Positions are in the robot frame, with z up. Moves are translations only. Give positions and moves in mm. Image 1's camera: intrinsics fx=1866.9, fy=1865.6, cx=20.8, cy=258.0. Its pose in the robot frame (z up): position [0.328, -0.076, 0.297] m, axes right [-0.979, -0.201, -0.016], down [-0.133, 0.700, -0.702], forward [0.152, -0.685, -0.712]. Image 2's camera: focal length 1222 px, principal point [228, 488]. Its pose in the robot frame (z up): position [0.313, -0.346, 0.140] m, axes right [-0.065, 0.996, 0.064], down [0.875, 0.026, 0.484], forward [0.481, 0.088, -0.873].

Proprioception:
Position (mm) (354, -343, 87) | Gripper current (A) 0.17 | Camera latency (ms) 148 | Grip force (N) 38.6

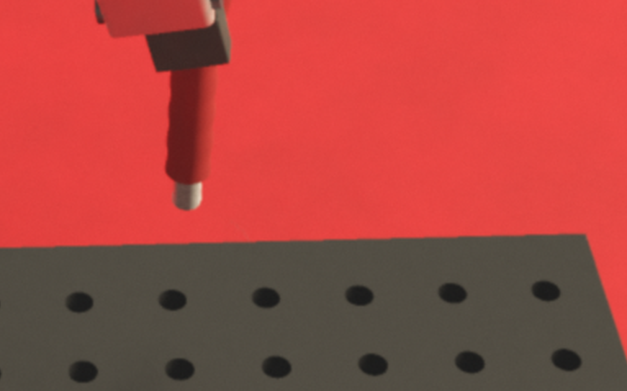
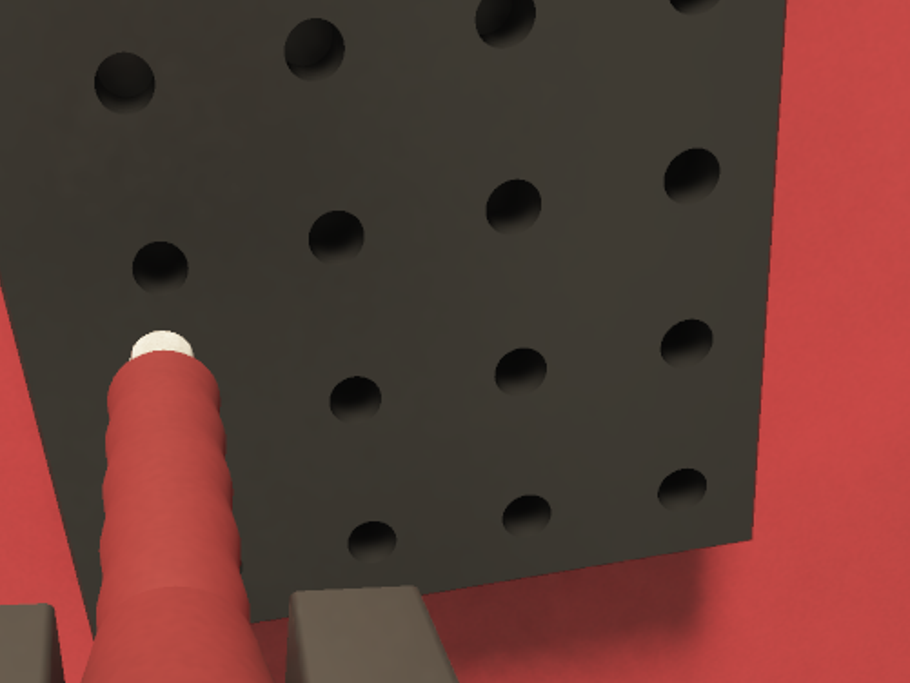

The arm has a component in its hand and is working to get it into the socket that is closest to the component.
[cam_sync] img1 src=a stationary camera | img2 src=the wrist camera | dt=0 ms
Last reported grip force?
38.6 N

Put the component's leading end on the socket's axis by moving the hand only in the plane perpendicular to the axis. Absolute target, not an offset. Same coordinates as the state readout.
(355, -343, 87)
